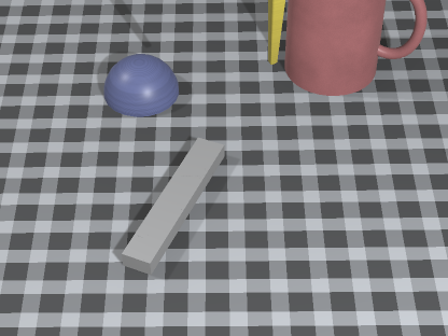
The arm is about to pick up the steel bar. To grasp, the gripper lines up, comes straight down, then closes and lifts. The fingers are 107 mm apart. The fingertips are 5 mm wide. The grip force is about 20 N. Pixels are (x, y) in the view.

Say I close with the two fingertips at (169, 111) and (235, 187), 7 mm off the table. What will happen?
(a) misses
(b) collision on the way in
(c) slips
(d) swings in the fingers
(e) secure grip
c
